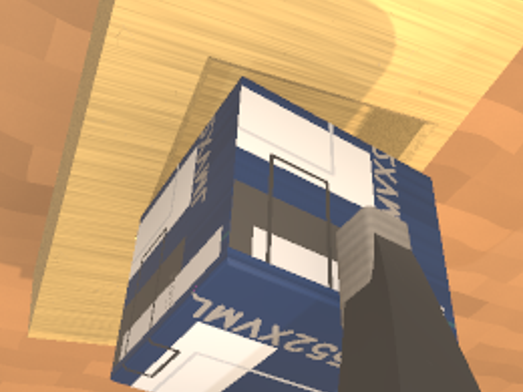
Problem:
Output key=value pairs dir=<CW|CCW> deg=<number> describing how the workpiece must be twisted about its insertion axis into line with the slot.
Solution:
dir=CCW deg=8
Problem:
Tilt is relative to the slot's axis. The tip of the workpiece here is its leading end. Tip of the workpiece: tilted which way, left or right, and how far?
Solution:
10° to the right
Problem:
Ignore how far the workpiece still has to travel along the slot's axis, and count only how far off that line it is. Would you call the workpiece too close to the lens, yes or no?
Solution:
Yes
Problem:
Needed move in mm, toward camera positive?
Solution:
-2.1 mm
